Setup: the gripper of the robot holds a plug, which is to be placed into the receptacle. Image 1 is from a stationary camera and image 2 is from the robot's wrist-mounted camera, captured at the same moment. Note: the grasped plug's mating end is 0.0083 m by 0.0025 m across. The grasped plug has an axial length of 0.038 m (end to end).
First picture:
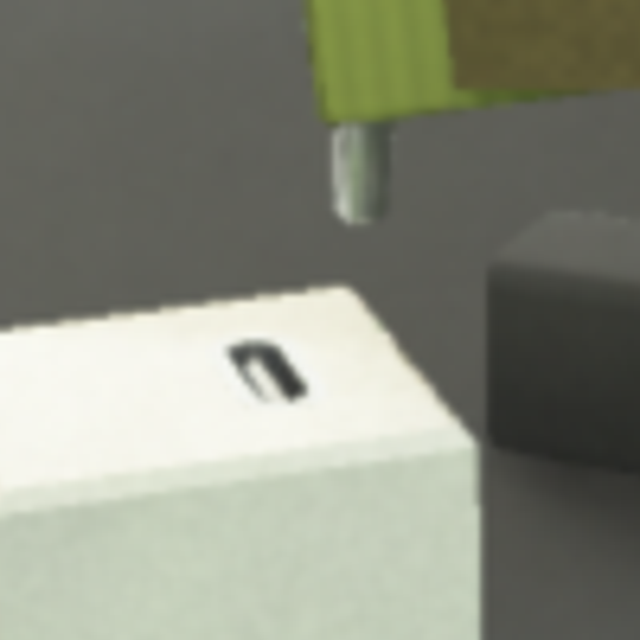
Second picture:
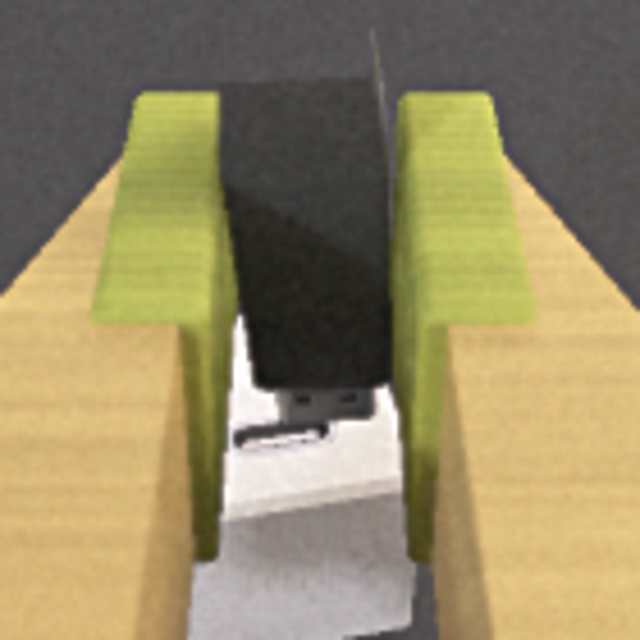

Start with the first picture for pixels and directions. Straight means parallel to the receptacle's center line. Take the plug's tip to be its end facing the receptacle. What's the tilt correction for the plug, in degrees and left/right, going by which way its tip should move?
8° right
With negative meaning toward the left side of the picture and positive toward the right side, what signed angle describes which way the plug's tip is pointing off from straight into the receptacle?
-8°
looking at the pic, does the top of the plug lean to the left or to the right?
right
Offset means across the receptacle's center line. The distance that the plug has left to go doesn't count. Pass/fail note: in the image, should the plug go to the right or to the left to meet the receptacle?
To the left
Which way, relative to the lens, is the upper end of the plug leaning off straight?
Toward the lens
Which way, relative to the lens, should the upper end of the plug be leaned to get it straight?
Away from the lens
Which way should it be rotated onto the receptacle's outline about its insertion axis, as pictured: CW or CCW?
CCW
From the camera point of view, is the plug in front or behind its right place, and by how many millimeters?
Behind, 4 mm
